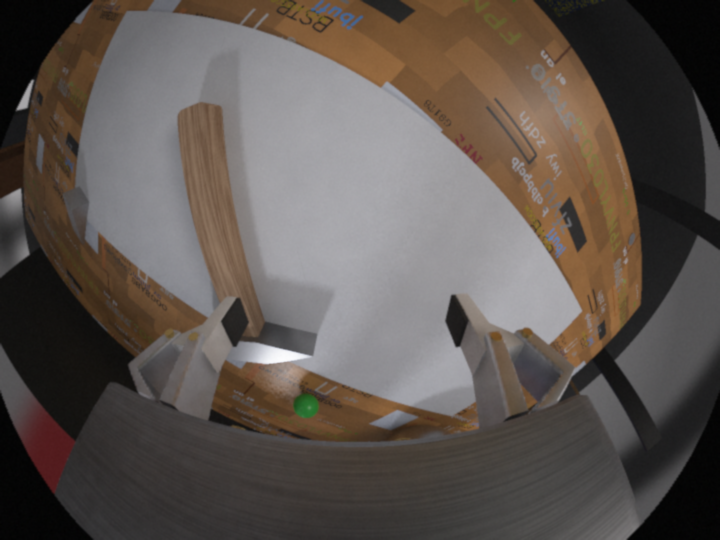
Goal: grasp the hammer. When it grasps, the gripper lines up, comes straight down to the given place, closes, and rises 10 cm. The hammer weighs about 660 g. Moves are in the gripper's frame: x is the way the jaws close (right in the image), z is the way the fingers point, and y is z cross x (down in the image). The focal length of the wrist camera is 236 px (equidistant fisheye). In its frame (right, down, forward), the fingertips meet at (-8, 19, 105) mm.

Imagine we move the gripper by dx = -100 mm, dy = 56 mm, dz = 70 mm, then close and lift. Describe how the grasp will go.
It's held firmly, and lifts cleanly.

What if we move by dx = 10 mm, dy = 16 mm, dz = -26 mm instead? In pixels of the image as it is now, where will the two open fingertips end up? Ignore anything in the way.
(254, 373) and (476, 370)

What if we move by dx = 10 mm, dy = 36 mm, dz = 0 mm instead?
(280, 359) and (451, 356)
